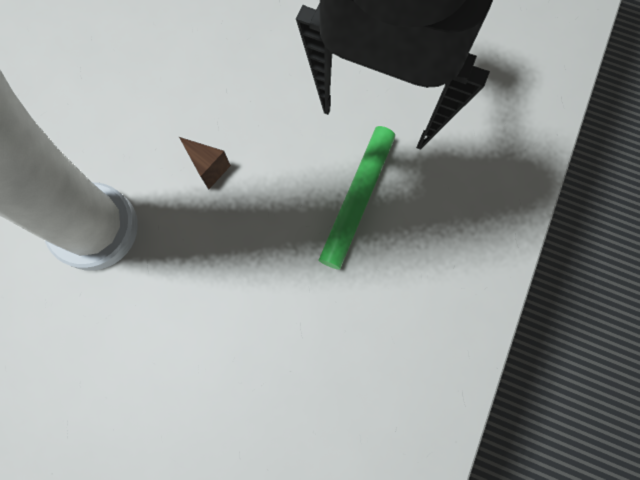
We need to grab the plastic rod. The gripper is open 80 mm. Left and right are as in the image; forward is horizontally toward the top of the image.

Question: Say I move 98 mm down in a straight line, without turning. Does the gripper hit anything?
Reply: No.
